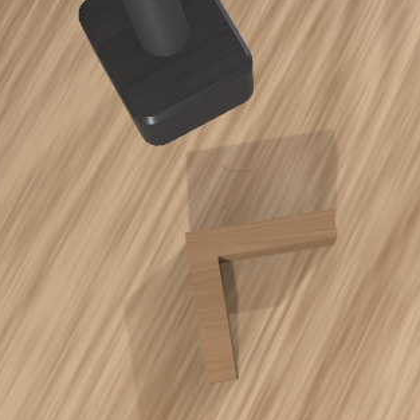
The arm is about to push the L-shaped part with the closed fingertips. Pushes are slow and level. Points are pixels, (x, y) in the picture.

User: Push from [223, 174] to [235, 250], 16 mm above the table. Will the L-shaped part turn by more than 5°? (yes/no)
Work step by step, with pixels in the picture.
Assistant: In the picture, it goes mostly down.
The center of mass is at [240, 275].
The push's line passes through the center of mass.
Pushing down, through the center of mass, slides it with almost no turn.
Answer: no
